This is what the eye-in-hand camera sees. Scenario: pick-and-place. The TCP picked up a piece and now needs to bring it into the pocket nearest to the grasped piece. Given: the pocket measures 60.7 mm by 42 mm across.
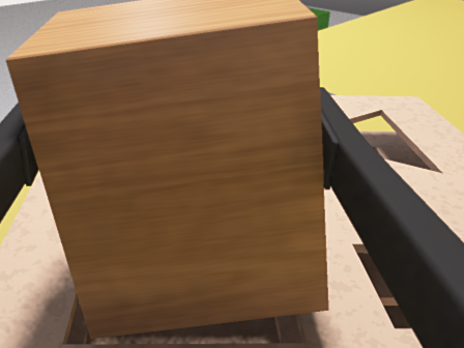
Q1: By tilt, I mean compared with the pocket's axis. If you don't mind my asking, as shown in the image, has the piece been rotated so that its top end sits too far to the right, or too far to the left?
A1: Its top end sits 9° too far to the left.
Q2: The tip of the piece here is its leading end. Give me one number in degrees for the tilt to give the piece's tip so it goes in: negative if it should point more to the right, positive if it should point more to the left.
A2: +9°
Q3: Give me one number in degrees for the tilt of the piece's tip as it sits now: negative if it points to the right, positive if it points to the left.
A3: -9°
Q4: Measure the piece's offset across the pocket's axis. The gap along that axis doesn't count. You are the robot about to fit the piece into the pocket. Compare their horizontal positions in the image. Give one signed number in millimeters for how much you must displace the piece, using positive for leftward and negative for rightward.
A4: +5.7 mm
